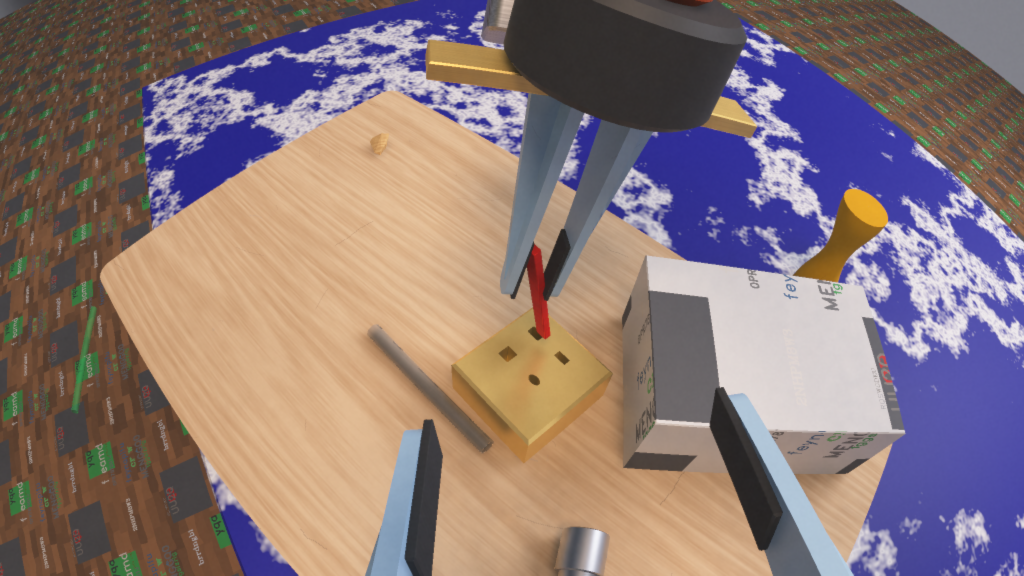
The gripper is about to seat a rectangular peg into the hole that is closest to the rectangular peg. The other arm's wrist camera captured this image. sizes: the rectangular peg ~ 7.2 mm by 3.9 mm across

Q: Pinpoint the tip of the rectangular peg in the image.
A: (543, 333)

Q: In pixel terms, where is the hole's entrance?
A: (535, 333)

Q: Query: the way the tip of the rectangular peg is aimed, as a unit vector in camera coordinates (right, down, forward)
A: [0.11, 0.54, 0.84]

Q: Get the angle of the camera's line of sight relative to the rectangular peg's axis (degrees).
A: 28

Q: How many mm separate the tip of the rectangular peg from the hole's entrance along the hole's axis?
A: 9.1 mm

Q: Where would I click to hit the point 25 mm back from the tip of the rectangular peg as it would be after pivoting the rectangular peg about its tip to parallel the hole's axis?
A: (549, 304)

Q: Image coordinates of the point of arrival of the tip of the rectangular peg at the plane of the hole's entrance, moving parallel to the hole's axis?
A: (541, 342)

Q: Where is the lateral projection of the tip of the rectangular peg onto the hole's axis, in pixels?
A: (537, 323)

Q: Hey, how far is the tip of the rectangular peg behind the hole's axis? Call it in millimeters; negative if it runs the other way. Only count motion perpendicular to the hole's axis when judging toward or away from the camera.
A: -4.9

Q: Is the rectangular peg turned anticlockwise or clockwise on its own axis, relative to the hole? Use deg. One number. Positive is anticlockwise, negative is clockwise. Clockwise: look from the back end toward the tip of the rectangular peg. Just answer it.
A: -3

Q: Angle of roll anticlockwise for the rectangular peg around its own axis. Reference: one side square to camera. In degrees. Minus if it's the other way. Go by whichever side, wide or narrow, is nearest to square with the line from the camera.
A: 34

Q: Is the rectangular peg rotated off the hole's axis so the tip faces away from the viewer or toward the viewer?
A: Away

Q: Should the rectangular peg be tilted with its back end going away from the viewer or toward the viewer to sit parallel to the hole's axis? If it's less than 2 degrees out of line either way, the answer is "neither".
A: Away

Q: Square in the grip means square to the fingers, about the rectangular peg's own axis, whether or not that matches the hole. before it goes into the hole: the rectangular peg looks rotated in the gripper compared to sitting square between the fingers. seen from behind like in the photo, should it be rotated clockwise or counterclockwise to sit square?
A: clockwise

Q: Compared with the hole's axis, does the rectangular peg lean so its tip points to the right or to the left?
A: Right
